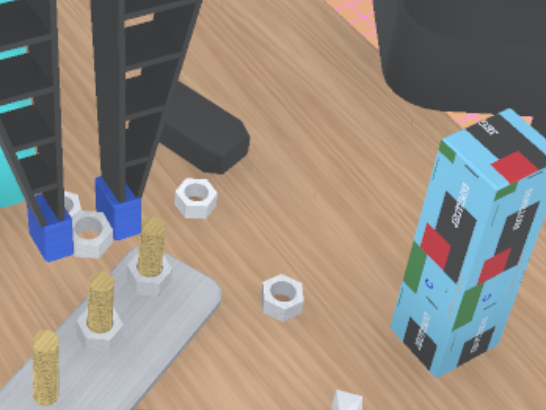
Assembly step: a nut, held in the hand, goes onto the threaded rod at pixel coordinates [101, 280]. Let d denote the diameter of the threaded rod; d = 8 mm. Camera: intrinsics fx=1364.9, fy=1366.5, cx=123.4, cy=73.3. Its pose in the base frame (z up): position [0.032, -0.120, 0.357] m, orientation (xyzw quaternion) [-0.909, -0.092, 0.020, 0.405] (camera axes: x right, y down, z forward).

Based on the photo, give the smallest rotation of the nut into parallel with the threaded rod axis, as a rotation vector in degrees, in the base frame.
[-5, 2, 0]

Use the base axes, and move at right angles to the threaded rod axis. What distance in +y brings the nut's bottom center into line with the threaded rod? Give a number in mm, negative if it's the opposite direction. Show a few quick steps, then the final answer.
Move right ≈ 4.2 mm, along [0.99, 0.17, 0.00]
Move away from the camera ≈ -13.6 mm, along [-0.17, 0.99, 0.00]
y: 4.2 × 0.17 + -13.6 × 0.99 = -12.8 mm
Final answer: -12.8

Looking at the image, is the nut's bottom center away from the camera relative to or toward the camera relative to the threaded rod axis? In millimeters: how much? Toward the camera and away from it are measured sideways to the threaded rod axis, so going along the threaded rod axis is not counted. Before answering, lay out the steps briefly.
Bottom at (89, 241), threaded rod at (101, 280)
Gap along the axis ≈ 2.0 mm
Pushed straight on, it lands at (89, 245)
Its miss has a component of 34.3 px away from the camera
Scale that way ≈ 2.52 px/mm
Offset = 34.3 / 2.52 = 13.6 mm
Final answer: away, 13.6 mm

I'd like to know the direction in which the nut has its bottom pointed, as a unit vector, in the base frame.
[0.03, 0.09, -1.00]

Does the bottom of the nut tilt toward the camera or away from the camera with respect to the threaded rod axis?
away

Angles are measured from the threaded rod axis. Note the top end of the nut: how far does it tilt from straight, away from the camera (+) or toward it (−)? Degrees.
-5°
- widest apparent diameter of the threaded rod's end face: 25 px
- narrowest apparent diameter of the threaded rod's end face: 20 px
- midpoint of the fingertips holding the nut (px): (85, 233)
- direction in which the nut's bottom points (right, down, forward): [0.01, 0.68, 0.73]
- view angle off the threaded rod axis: 39°
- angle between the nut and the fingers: 13°
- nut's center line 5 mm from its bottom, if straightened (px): (89, 230)
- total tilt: 6°
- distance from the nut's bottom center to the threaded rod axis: 14.2 mm
